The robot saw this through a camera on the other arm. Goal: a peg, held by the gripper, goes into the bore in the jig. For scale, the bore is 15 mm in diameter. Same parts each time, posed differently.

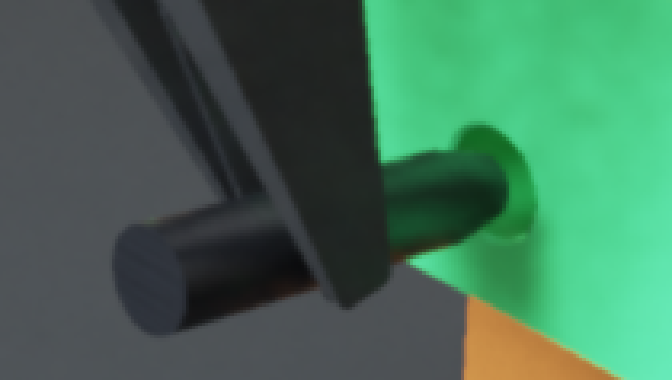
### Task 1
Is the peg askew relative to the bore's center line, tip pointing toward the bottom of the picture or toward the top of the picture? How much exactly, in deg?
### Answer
Down, 5 deg
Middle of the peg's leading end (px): (484, 186)
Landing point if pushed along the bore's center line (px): (504, 177)
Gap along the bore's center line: 3.5 mm

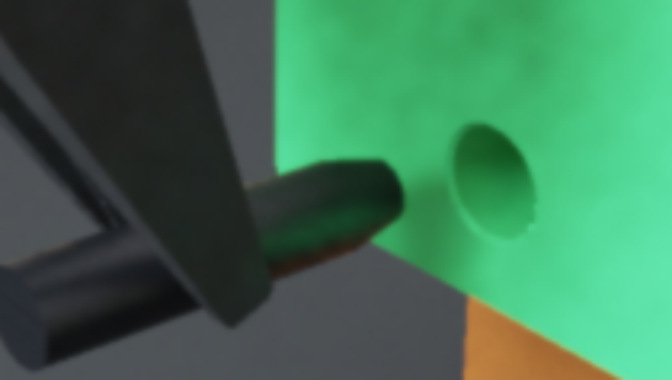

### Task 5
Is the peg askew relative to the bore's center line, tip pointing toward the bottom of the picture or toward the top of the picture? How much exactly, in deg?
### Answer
Down, 1 deg
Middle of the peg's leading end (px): (384, 189)
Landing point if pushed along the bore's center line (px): (437, 169)
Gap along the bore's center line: 9.0 mm
